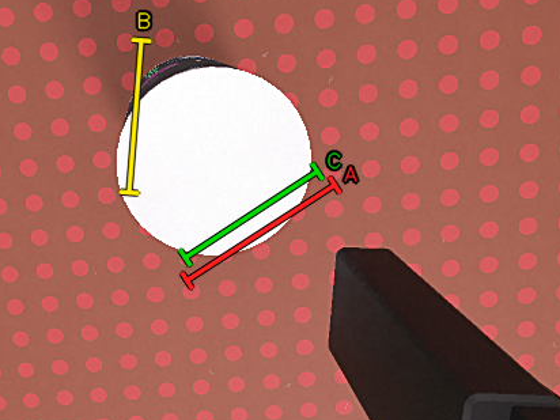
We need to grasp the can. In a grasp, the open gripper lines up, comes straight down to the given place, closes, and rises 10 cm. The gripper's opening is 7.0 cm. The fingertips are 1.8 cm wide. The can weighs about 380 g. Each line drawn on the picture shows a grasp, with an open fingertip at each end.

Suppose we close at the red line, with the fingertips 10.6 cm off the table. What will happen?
It slips out as the fingers close.
